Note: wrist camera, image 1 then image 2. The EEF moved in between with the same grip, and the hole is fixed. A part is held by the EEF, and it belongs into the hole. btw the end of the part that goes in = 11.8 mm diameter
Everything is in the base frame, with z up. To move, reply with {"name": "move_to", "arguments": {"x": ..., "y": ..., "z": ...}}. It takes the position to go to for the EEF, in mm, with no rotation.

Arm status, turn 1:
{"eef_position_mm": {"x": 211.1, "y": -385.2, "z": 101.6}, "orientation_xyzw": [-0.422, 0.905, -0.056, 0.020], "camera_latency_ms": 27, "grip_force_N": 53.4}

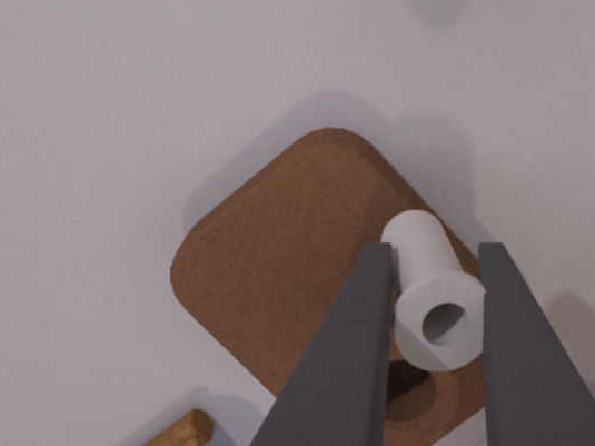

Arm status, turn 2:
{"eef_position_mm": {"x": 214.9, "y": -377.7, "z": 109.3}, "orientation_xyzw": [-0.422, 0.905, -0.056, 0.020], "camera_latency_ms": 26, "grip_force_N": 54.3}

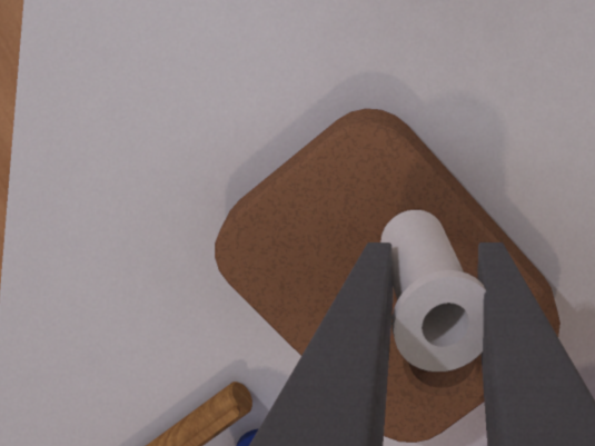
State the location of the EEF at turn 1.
{"x": 211.1, "y": -385.2, "z": 101.6}
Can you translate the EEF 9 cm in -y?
{"name": "move_to", "arguments": {"x": 214.9, "y": -467.7, "z": 109.3}}
